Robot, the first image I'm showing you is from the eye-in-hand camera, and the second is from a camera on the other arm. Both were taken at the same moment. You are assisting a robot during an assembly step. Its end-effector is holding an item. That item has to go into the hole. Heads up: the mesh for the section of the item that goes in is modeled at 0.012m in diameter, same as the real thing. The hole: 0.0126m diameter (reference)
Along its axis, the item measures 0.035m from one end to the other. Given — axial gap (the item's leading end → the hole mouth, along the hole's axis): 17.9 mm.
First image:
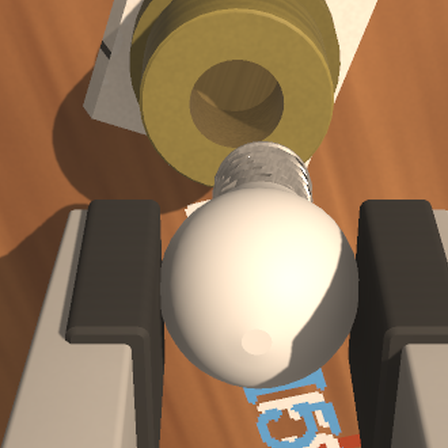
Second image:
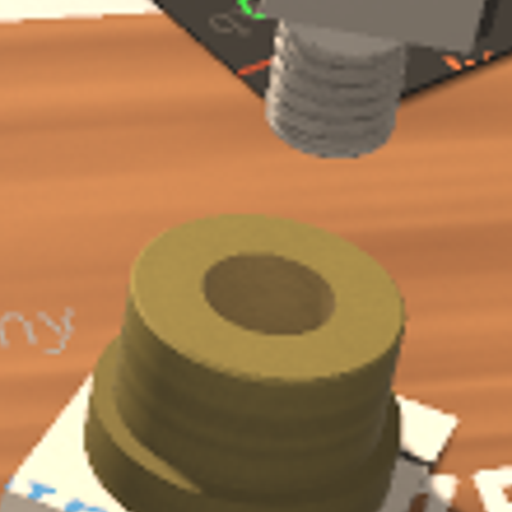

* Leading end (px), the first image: (262, 184)
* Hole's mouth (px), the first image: (236, 104)
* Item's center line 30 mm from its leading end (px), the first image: (257, 312)
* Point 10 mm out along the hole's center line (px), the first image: (238, 137)
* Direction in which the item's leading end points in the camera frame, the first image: [0.05, -0.53, 0.84]
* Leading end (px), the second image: (329, 122)
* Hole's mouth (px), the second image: (269, 293)
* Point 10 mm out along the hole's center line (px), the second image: (286, 206)
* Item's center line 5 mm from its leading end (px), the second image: (336, 77)
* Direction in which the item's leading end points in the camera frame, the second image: [-0.09, 0.75, 0.65]
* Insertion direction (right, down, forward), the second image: [-0.14, 0.78, 0.61]
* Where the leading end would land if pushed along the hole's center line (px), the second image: (297, 280)
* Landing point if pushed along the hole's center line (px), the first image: (257, 122)
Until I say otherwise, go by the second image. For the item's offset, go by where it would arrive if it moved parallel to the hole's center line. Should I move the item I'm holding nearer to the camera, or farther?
I should move it nearer.
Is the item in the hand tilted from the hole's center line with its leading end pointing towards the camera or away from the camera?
Away
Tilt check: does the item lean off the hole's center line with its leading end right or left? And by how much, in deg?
Right, 2°
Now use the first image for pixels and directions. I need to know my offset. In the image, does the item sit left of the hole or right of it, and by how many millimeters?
Right of it, 2.7 mm
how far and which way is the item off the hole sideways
2.7 mm right
